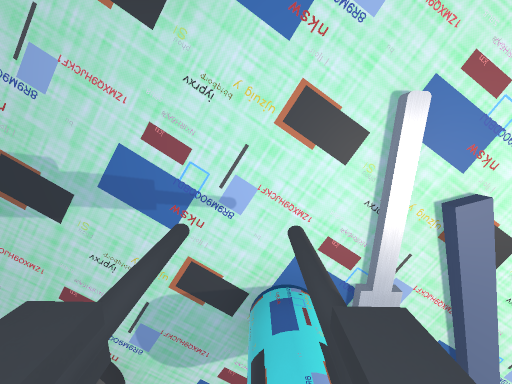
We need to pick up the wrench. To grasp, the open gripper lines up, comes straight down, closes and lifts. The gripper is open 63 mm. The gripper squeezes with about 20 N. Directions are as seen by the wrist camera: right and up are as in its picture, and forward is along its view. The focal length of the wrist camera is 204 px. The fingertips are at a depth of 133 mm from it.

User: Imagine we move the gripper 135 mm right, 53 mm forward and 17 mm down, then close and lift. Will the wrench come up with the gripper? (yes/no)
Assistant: yes
